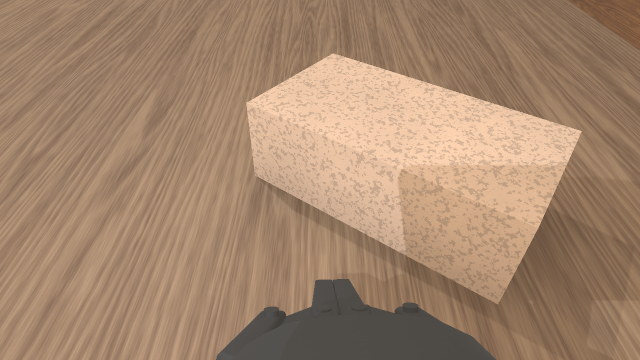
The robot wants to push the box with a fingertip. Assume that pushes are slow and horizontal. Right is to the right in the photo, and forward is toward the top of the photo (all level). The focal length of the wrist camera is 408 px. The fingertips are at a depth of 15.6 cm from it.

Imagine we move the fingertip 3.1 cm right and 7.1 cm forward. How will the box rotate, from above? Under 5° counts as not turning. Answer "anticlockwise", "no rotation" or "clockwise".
no rotation
